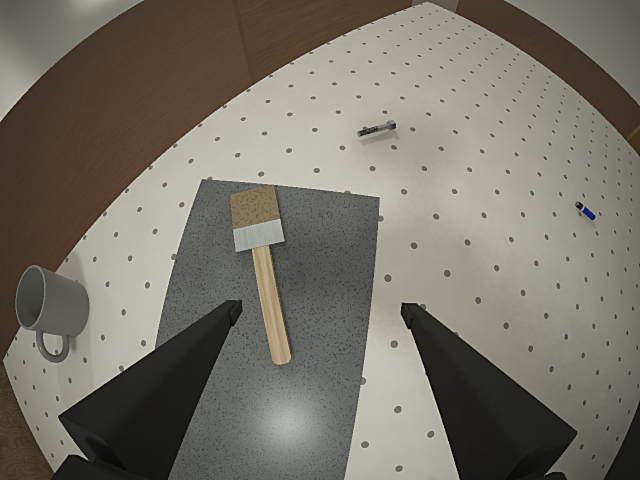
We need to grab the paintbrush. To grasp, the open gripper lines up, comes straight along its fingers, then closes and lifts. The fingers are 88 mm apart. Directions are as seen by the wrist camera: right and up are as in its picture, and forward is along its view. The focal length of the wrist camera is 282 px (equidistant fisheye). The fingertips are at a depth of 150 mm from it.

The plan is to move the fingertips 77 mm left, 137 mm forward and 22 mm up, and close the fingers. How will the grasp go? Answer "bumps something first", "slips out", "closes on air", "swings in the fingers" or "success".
success

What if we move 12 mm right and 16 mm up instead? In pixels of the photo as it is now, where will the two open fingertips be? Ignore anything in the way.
(263, 277) and (422, 278)

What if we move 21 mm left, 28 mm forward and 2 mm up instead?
(223, 292) and (356, 296)

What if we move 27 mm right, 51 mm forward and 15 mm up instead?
(296, 269) and (416, 269)

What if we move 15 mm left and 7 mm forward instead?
(221, 301) and (371, 305)

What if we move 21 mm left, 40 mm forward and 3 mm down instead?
(229, 295) and (355, 299)

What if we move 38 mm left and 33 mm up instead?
(181, 245) and (333, 248)

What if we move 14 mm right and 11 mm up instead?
(265, 285) and (424, 286)

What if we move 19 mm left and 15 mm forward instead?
(220, 298) and (363, 302)
